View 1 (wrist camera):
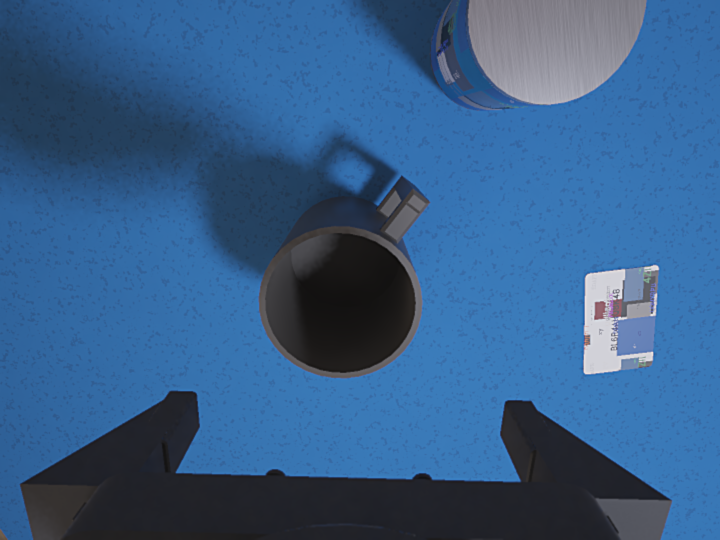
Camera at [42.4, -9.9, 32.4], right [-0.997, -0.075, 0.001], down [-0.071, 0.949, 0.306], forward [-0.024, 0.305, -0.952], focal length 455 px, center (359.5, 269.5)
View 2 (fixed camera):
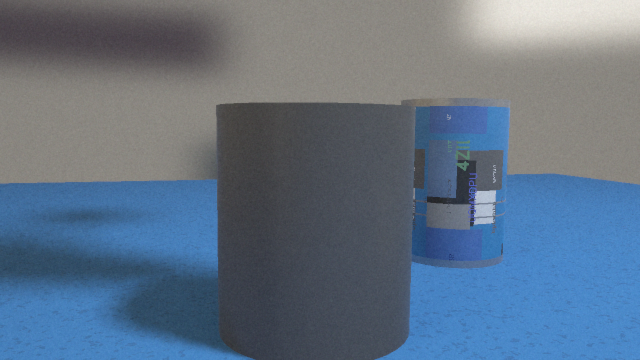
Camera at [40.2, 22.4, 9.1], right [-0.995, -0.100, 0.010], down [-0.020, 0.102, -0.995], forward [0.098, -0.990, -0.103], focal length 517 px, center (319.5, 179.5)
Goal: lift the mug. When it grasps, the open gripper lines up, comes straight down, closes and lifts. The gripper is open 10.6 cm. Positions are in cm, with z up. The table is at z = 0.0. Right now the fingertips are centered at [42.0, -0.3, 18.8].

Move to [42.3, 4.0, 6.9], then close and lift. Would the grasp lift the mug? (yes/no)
no
